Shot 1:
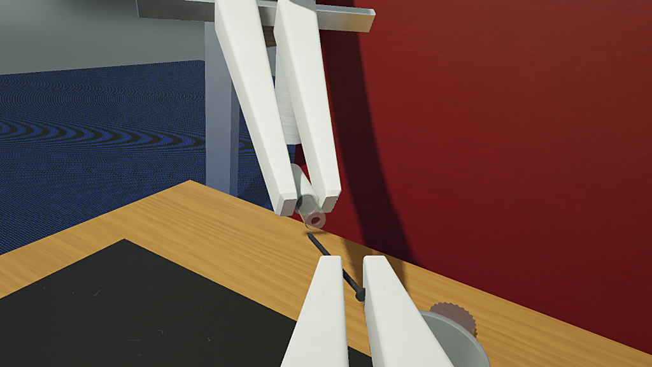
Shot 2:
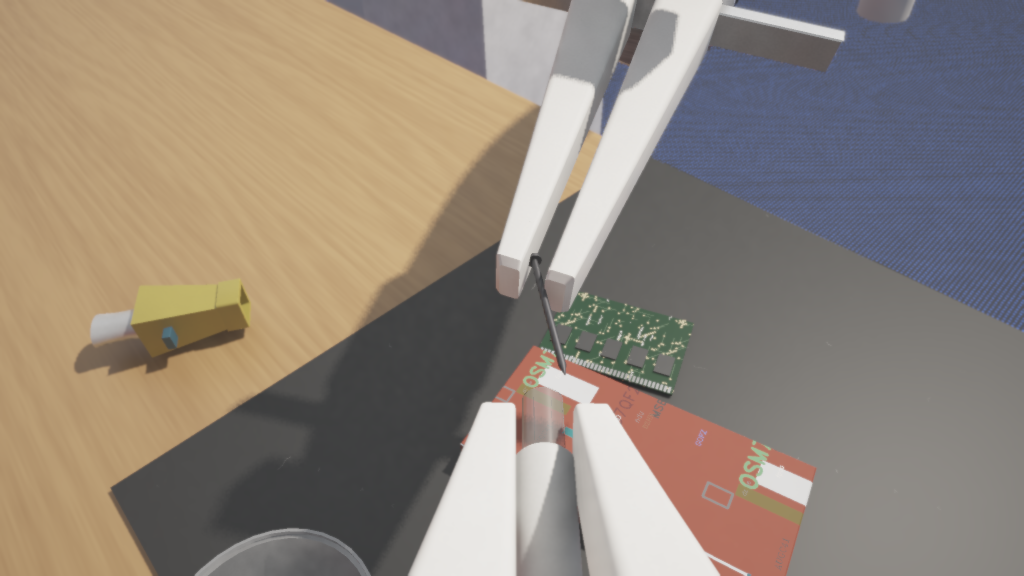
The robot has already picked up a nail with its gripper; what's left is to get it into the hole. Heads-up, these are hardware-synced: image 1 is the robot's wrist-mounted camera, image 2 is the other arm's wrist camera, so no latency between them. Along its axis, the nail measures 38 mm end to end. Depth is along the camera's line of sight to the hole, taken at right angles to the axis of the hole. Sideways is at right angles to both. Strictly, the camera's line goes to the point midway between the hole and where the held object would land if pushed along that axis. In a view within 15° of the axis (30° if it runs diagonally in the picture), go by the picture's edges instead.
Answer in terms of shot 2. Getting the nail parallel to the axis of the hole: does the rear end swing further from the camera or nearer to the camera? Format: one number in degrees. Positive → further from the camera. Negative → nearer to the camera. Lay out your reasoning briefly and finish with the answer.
Tip at (565, 375)
30 mm back along its center line: (539, 279)
If it were straight, that would be at (558, 282)
The difference has a component of 4.5 px nearer to the camera
At about 2.9 px/mm, that's 4.5 / 2.9 = 1.6 mm
Its rear end leans asin(1.6 / 30) = 3° that way, so its tip points further from the camera
=> 3

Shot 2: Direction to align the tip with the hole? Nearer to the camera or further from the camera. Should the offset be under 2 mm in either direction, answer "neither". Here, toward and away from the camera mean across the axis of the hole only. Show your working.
Shot 2: tip at (565, 375), hole at (542, 398)
Shot 1: tip at (307, 232), hole at (315, 221)
Let g be the gap along the axis, d the offset away from shot 2's camera, and s the offset to the right in shot 2
s ≈ 5.1 mm
In shot 2 it looks 4.8 mm out along the axis: 0.8 g - 0.6 d + 0.01 s = 4.8
In shot 1 it looks 2.1 mm out along the axis: 0.58 g + 0.68 d - 0.45 s = 2.1
Solving: g = 6.6 mm, d = 0.9 mm
=> neither

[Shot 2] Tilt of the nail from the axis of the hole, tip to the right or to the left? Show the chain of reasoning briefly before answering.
Tip at (565, 375)
30 mm back along its center line: (539, 279)
If it were straight, that would be at (558, 282)
The difference has a component of 19.5 px to the left
At about 3.96 px/mm, that's 19.5 / 3.96 = 4.9 mm
Its rear end leans asin(4.9 / 30) = 9° that way, so its tip points to the right
=> Right
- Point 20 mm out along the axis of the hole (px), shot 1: (332, 251)
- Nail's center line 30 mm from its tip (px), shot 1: (349, 279)
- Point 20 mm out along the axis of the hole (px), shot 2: (540, 328)
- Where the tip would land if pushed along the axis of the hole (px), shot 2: (566, 399)
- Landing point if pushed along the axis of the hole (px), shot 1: (302, 223)

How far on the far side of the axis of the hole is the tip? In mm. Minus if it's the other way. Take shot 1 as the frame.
-2.0

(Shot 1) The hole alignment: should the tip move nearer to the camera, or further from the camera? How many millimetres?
Further, 2.0 mm
